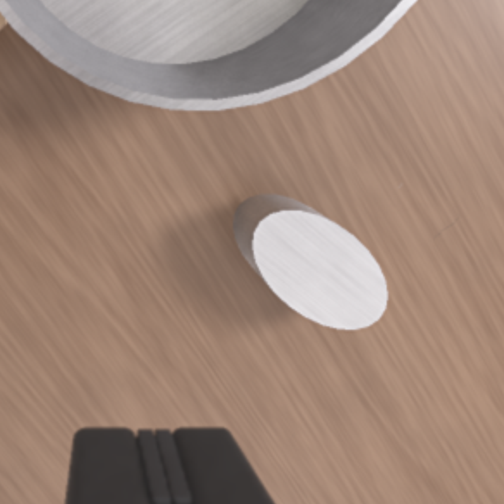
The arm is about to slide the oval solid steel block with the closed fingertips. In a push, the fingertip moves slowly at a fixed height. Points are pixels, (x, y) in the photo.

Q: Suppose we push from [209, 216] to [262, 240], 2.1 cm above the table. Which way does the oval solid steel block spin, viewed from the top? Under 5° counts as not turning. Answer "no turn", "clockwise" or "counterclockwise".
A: no turn
